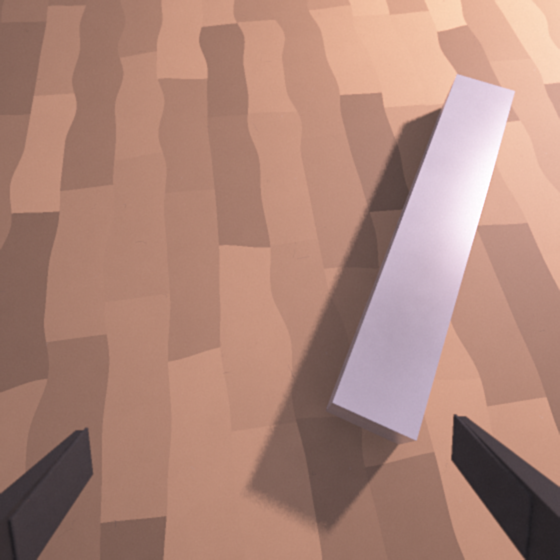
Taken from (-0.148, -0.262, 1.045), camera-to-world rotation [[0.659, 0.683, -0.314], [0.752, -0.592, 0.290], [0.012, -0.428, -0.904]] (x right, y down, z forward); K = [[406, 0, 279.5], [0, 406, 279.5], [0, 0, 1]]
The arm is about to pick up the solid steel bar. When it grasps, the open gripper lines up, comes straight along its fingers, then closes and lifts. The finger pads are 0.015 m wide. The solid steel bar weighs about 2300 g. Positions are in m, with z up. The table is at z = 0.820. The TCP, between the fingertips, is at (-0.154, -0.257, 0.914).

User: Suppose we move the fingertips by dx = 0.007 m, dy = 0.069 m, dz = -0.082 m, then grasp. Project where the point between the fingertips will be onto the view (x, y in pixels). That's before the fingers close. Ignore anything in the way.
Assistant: (382, 371)

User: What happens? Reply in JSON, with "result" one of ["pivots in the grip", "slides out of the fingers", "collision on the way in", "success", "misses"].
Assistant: {"result": "pivots in the grip"}

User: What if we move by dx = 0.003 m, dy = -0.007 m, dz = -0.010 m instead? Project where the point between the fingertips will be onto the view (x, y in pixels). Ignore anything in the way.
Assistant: (263, 468)

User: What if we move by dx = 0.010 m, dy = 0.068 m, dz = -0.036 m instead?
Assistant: (412, 353)

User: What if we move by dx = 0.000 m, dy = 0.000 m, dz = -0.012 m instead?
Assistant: (273, 446)

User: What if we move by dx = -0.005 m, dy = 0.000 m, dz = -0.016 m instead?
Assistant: (264, 435)

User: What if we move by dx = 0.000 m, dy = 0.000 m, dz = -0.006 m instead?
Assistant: (273, 445)

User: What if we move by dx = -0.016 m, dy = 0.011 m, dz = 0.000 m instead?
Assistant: (267, 380)
